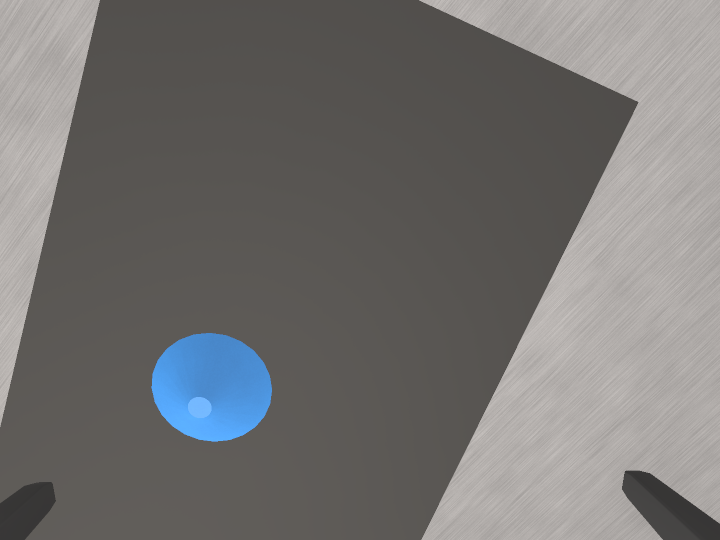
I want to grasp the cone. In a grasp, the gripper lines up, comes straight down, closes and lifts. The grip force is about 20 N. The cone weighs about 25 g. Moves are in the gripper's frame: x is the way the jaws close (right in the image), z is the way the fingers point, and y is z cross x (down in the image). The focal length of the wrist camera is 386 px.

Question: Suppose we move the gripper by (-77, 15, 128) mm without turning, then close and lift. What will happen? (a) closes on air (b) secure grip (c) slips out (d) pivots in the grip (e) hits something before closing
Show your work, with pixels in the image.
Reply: Open fingertips: (89, 327) and (299, 326)
Their height above the table: 14 mm
Way in: clear.
Between the pads: nothing. They close 27 mm to the side of it.
Answer: a
